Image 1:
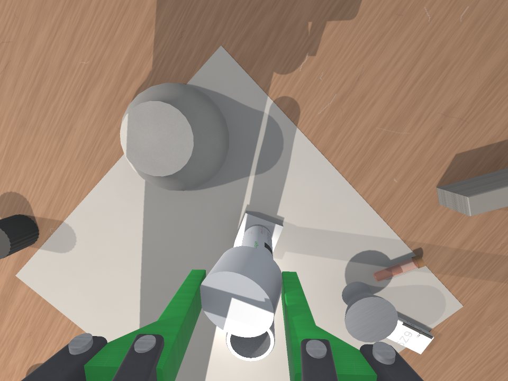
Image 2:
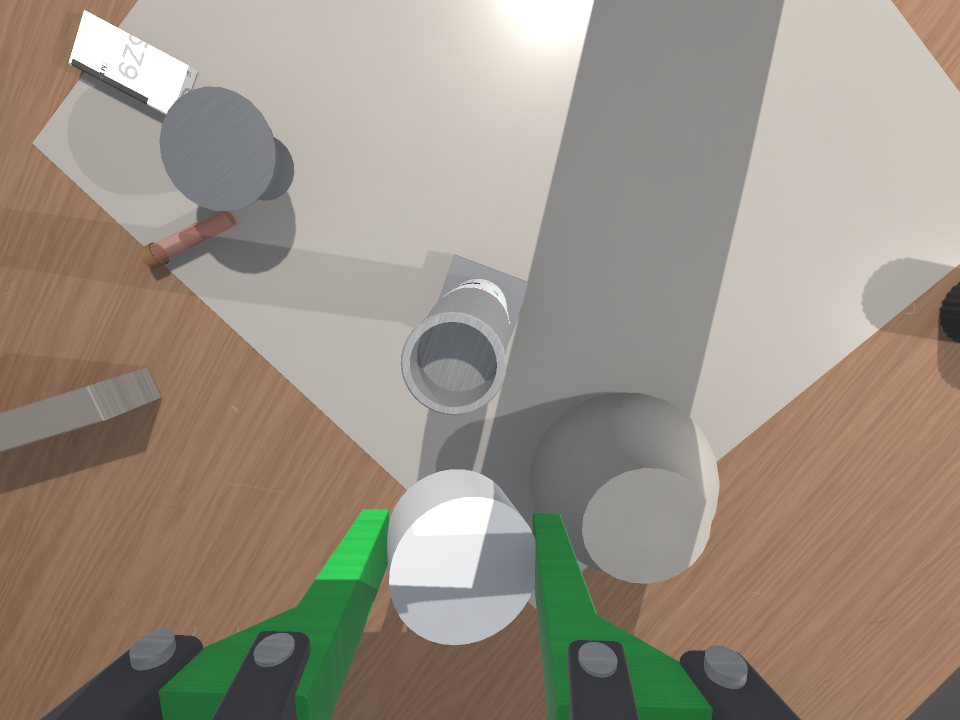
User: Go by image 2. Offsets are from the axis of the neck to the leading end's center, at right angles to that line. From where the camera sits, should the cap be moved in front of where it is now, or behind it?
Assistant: in front

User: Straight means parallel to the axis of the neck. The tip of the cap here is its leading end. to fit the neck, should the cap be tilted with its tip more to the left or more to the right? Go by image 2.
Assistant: right

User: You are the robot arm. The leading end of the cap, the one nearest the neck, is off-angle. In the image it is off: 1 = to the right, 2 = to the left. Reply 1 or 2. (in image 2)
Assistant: 2

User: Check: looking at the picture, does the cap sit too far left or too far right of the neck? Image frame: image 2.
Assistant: Too far right

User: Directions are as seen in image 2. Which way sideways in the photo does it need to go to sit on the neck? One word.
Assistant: left

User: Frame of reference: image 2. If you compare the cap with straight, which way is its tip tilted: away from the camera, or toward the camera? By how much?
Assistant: Away from the camera, 11 degrees

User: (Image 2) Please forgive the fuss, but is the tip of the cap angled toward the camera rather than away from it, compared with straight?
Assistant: No
